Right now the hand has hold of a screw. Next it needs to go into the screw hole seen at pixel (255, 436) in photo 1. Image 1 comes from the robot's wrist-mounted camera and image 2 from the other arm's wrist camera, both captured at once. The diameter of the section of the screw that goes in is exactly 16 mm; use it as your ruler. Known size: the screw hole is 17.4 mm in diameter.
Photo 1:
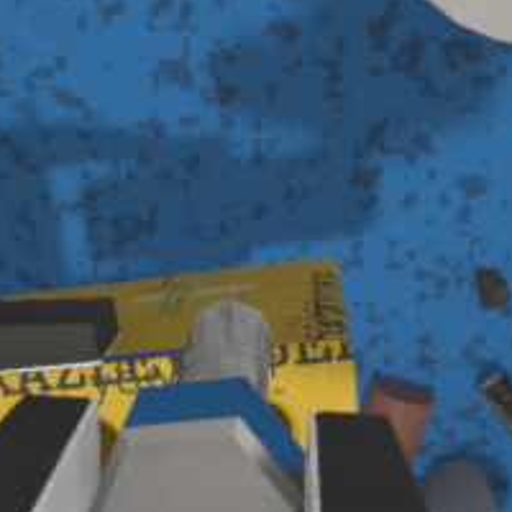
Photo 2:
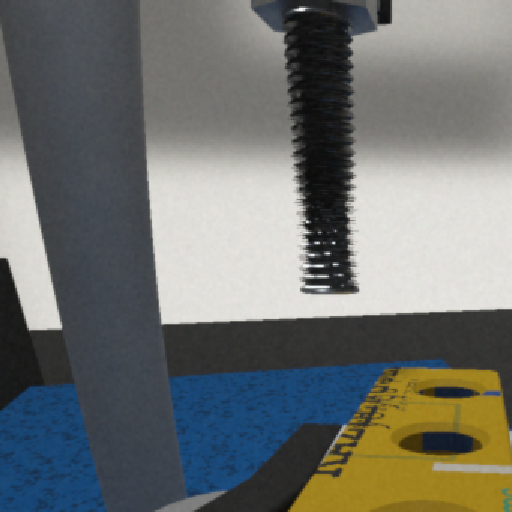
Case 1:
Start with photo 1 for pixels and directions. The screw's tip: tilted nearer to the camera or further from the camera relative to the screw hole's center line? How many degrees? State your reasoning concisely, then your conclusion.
If it were straight, the screw would be seen about 18° from end-on
It's seen about 18° from end-on
Its tail end leans 18 - 18 = 0°
Answer: 0°
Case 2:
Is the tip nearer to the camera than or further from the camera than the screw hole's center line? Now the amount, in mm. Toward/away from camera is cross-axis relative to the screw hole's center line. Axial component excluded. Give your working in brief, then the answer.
Photo 1: tip at (230, 337), screw hole at (255, 436)
Photo 2: tip at (330, 292), screw hole at (449, 388)
Let g be the gap along the axis, d the offset away from photo 1's camera, and s the offset to the right in photo 1
s ≈ -8.0 mm
In photo 1 it looks -18.7 mm out along the axis: 0.4 g + 0.92 d + 0.04 s = -18.7
In photo 2 it looks 24.2 mm out along the axis: 0.97 g - 0.07 d + 0.24 s = 24.2
Solving: g = 24.7 mm, d = -30.7 mm
Answer: 30.7 mm nearer
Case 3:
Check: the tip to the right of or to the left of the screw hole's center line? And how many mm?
8.0 mm left
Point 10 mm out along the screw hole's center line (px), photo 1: (253, 454)
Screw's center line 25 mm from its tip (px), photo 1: (221, 381)
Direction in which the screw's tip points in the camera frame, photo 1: [0.11, -0.39, 0.92]
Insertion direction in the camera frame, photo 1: [0.11, -0.39, 0.92]
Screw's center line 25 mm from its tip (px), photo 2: (325, 186)
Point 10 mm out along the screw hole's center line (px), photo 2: (450, 351)
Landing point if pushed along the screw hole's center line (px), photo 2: (334, 384)
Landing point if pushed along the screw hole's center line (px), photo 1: (237, 303)
